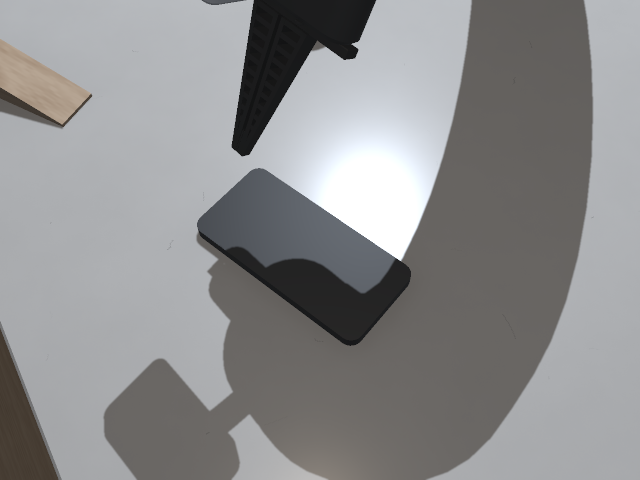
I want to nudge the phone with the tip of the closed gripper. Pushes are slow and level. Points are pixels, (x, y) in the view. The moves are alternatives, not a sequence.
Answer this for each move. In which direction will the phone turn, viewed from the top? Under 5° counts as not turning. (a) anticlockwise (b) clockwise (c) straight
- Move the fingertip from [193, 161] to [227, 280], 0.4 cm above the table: a
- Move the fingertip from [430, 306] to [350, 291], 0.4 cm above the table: b
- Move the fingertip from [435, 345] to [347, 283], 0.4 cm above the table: c
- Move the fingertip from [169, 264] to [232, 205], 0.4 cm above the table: b
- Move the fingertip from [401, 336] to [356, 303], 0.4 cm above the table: c
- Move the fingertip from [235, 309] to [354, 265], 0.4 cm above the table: a
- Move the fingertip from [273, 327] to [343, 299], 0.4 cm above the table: a
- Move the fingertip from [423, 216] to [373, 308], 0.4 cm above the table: b
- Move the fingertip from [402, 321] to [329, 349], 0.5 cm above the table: b
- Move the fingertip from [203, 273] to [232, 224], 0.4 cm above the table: b
